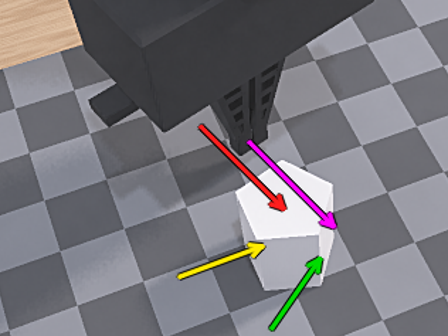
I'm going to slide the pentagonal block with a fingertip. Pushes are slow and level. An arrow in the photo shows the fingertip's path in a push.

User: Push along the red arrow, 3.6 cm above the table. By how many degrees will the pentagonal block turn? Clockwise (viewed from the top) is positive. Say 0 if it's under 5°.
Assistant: 0
